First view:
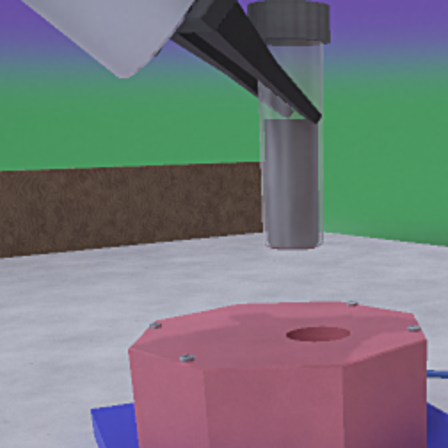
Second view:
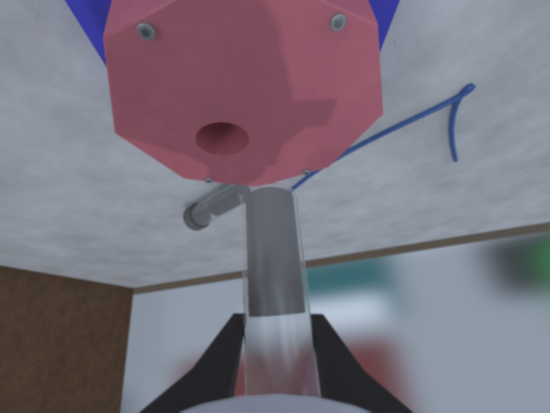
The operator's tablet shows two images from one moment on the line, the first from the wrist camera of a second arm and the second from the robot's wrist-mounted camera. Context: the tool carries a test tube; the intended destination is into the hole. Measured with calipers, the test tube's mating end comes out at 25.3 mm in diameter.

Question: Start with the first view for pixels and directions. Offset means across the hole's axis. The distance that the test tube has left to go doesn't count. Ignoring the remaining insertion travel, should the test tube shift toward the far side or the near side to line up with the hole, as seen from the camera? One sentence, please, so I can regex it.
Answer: It should shift toward the near side.

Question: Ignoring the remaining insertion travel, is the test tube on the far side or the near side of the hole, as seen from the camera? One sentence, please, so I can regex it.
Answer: It is on the far side.

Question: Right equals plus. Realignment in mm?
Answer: 9 mm

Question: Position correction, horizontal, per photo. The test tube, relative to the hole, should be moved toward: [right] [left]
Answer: Right

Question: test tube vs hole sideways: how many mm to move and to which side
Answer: 9 mm, right
